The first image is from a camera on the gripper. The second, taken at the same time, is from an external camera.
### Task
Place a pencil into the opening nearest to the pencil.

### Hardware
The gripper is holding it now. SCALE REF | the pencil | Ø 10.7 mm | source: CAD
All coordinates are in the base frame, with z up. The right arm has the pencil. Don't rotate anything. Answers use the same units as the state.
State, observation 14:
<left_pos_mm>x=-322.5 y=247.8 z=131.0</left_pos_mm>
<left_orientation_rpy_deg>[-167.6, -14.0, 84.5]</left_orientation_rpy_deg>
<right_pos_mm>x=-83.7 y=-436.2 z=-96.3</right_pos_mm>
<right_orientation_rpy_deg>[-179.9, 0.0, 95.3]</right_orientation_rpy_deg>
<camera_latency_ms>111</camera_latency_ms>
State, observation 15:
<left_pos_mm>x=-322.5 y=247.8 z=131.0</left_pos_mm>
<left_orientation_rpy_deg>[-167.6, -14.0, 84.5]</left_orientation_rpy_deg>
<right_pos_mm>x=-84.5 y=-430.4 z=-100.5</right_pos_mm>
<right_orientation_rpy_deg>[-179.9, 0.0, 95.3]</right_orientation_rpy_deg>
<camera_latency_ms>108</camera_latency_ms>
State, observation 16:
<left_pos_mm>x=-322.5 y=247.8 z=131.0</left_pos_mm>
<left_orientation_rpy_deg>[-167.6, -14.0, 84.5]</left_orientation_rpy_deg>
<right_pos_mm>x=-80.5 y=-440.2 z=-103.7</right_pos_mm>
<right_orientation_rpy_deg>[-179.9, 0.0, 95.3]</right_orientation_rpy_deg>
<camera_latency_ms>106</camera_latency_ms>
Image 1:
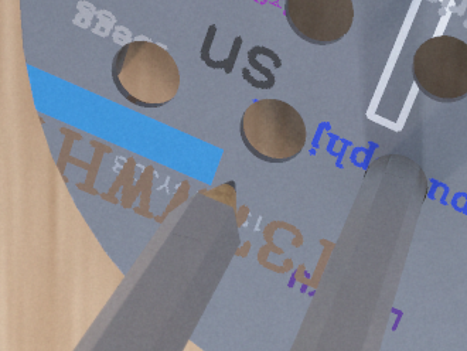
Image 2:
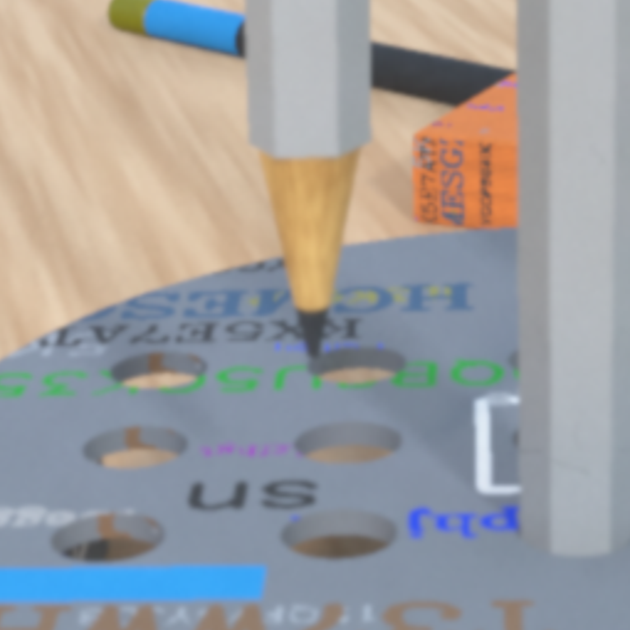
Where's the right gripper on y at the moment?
-440.2
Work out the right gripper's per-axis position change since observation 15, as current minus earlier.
x=4.0 y=-9.8 z=-3.2
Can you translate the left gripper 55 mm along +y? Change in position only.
x=0.0 y=55.0 z=0.0
